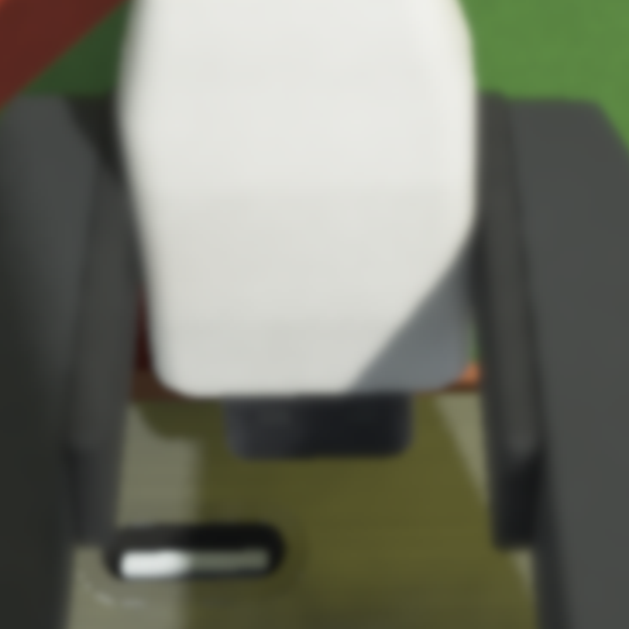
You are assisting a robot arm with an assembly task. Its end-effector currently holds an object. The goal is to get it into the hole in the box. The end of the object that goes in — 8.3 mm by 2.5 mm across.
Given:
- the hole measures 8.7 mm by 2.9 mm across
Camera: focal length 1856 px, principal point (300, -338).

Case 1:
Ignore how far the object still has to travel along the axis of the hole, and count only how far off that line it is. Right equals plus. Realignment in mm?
-6.2 mm
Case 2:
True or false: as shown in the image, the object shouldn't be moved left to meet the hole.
False
